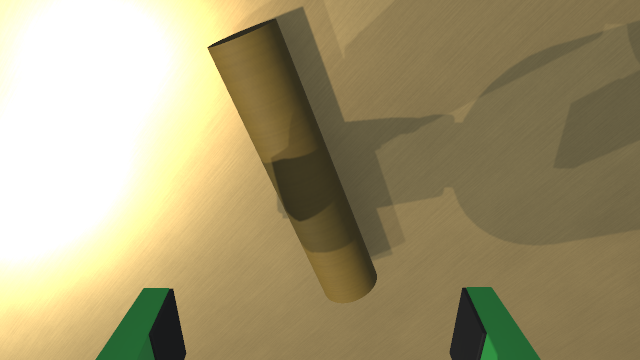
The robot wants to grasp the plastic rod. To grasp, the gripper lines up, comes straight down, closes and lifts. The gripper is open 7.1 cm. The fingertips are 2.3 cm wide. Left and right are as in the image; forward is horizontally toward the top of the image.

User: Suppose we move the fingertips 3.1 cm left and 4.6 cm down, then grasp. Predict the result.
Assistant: A finger hits the plastic rod on the way in.
